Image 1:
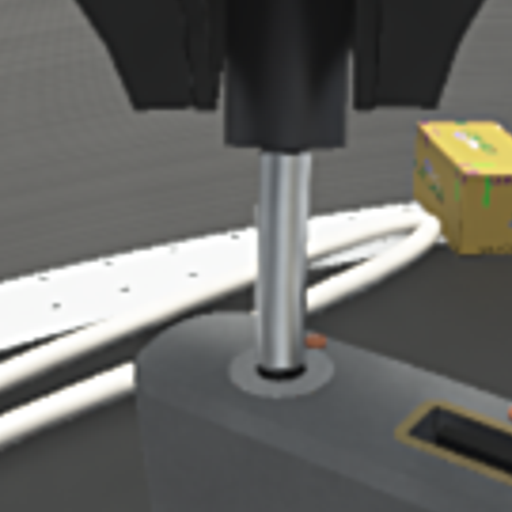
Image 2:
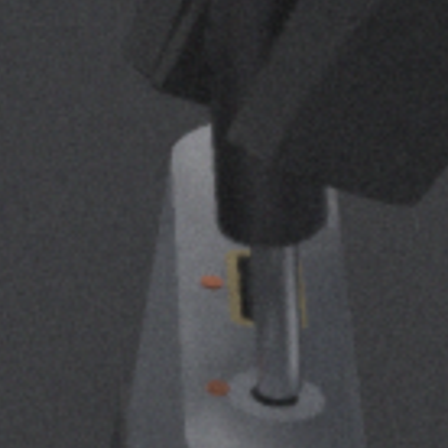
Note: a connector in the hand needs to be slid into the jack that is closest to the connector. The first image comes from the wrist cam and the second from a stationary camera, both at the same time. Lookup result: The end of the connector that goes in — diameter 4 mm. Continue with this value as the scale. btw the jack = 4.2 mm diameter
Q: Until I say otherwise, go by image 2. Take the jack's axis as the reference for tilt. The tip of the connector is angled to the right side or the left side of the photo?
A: It is angled to the right side.

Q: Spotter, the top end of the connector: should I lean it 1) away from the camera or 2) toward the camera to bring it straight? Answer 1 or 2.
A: 1

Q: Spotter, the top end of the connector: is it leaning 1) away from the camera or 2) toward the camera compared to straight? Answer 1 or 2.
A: 2
